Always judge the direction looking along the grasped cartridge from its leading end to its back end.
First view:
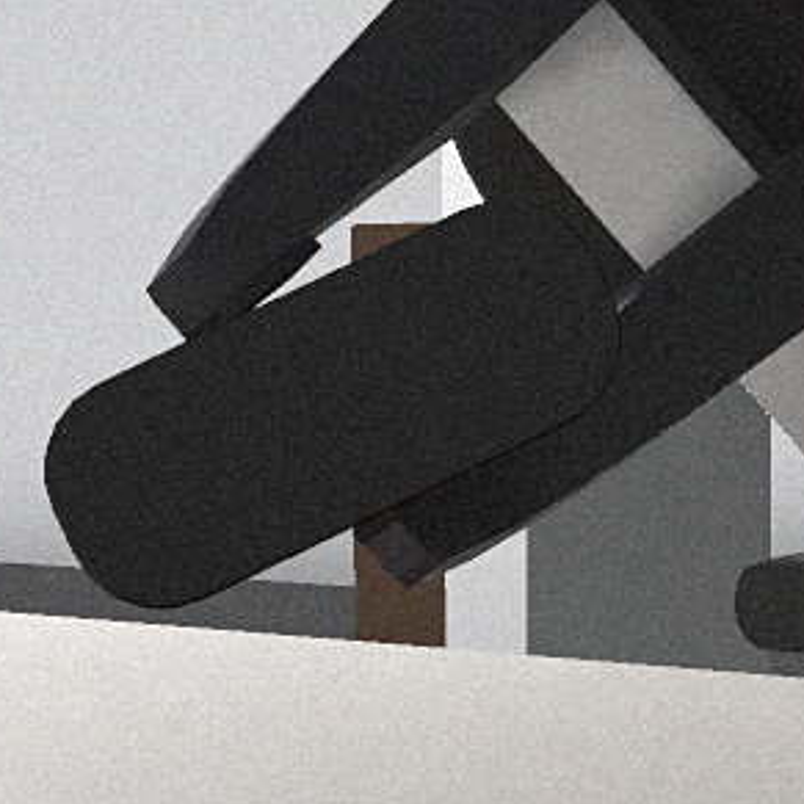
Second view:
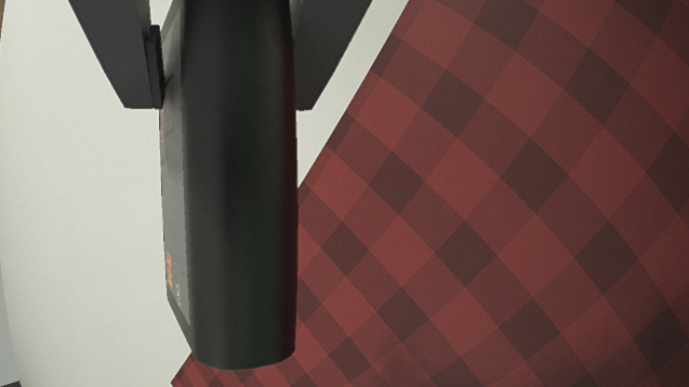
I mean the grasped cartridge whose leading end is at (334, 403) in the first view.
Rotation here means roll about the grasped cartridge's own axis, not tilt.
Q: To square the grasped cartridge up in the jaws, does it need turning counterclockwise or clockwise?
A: Counterclockwise
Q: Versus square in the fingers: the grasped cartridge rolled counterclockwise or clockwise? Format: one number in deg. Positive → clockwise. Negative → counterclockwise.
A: 16
